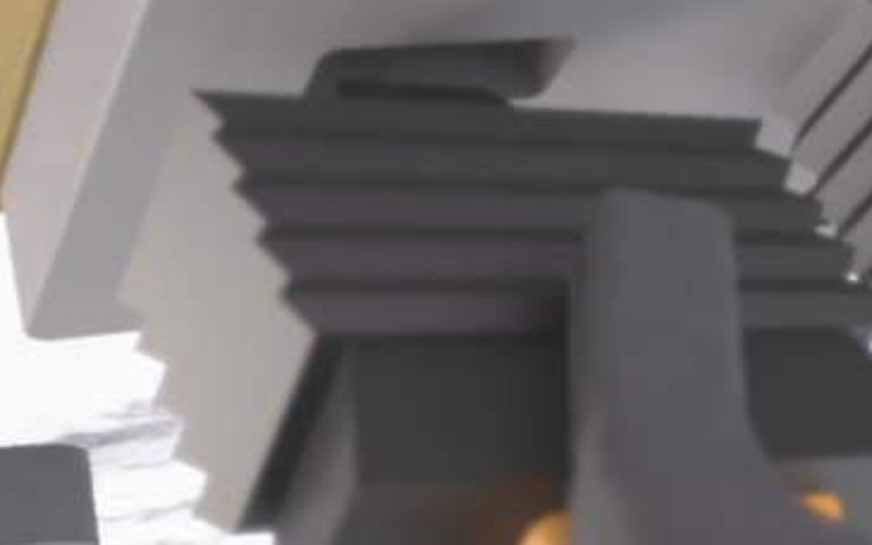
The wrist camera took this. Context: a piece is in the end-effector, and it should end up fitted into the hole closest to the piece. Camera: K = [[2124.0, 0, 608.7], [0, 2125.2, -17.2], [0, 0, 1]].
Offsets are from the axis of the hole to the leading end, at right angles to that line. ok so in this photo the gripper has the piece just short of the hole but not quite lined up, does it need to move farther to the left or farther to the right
farther to the right

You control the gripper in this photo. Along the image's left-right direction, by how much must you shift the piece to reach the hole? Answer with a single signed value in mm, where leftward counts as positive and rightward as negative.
-2.9 mm

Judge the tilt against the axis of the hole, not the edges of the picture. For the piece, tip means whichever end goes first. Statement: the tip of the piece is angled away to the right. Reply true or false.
false

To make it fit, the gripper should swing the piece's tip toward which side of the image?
Right

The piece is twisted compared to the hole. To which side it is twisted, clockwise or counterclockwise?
Clockwise

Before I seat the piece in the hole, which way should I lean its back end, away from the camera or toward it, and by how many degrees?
Away from the camera, by 19 degrees.

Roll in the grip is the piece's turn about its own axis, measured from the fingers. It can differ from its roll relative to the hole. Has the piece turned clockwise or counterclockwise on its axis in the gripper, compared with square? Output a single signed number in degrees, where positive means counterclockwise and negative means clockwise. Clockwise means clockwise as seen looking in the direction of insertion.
-8
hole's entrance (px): (438, 75)
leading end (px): (404, 107)
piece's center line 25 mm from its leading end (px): (539, 357)
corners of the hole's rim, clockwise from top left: (323, 49), (582, 35), (541, 98), (291, 115)
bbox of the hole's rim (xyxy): [291, 35, 582, 115]
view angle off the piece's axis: 45°
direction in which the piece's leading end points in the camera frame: [-0.40, -0.58, 0.71]
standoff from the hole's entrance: 1.9 mm
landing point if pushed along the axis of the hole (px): (398, 83)
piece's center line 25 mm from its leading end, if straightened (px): (496, 439)
